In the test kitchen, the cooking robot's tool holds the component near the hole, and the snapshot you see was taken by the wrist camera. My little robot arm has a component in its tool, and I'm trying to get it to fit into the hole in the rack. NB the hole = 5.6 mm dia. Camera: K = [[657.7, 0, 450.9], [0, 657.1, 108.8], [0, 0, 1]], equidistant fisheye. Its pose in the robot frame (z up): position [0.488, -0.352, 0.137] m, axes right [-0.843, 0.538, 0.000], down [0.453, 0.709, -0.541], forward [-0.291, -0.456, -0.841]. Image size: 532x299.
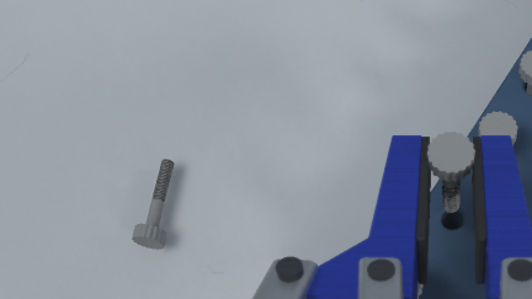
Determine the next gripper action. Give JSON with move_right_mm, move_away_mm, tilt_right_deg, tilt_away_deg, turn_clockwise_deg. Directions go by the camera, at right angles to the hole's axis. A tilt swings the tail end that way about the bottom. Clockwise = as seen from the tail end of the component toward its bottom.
{"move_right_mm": 0.3, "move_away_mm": -0.1, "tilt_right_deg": 0, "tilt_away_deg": 0, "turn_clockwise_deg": 0}
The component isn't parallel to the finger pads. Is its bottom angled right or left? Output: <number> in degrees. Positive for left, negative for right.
0.0
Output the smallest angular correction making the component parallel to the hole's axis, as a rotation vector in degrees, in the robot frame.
[0, 0, 0]
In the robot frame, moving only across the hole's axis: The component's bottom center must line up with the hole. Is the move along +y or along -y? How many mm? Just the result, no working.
+y, 0.2 mm
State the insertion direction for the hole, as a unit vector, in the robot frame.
[0.00, 0.00, -1.00]
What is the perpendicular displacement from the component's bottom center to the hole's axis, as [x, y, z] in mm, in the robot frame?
[-0.2, 0.2, 0.0]
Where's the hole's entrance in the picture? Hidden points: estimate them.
(452, 218)
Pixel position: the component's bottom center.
(451, 205)
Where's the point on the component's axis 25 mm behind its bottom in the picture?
(451, 153)
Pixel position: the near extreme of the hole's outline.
(452, 228)
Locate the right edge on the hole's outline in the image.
(463, 218)
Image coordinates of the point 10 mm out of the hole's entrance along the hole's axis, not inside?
(452, 201)
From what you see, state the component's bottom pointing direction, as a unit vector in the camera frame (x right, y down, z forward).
[0.00, 0.54, 0.84]
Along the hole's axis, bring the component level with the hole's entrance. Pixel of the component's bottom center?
(451, 218)
